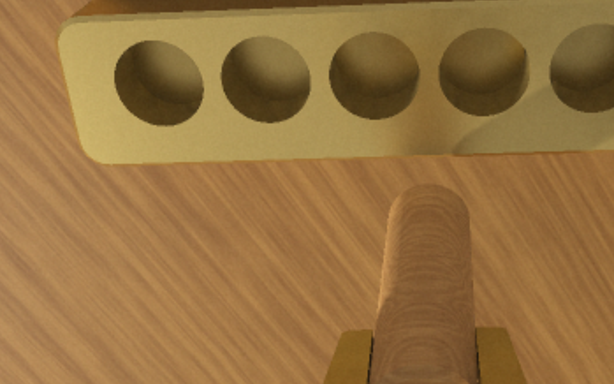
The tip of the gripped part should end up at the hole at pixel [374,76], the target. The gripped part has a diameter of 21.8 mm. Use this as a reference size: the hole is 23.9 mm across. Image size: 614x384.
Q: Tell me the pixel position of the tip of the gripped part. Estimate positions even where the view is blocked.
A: [429, 217]

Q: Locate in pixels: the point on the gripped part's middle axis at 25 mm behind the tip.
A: [427, 264]

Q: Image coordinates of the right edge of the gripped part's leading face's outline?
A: [462, 219]

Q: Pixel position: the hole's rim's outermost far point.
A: [372, 119]

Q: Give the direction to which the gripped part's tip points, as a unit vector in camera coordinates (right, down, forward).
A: [0.05, -0.49, 0.87]

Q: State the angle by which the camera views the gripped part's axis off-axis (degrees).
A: 28°

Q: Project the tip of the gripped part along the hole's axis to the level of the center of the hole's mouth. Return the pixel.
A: [429, 200]

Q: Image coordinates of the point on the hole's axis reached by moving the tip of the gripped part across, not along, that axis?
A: [372, 90]

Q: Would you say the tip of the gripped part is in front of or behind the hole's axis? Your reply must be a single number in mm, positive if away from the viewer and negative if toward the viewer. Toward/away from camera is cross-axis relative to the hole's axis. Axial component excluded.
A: +34.8
